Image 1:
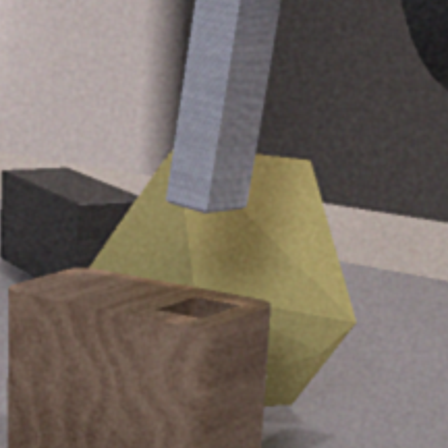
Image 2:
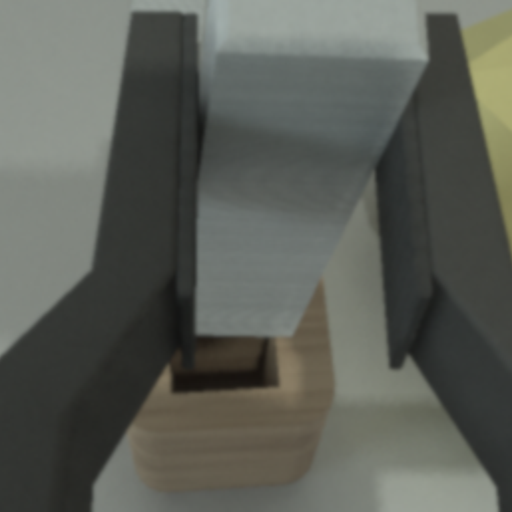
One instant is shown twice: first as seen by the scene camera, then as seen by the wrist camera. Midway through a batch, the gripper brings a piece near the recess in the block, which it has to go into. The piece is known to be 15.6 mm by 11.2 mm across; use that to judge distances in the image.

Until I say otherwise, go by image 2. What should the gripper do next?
Swing the piece's rear end 3.5° to the left and 4.7° away from the viewer, pivoting on its leading end. Twist it 4.0° anticlockwise, as seen from its rear end. Shift the piece 1.3 mm to the left. Then push it straight in.
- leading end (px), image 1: (206, 206)
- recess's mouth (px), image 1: (198, 307)
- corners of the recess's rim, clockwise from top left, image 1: (155, 309), (194, 296), (240, 305), (202, 318)
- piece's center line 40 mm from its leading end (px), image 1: (235, 22)
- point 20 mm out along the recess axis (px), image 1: (203, 220)
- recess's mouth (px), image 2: (223, 352)
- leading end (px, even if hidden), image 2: (234, 297)
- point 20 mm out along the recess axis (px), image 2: (224, 306)
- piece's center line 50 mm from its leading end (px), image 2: (274, 155)
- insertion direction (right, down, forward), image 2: [-0.01, 0.48, 0.88]
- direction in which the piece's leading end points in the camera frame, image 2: [-0.07, 0.40, 0.91]
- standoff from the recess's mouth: 22.8 mm
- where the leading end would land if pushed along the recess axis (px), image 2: (231, 350)
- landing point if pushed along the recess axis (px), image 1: (200, 306)
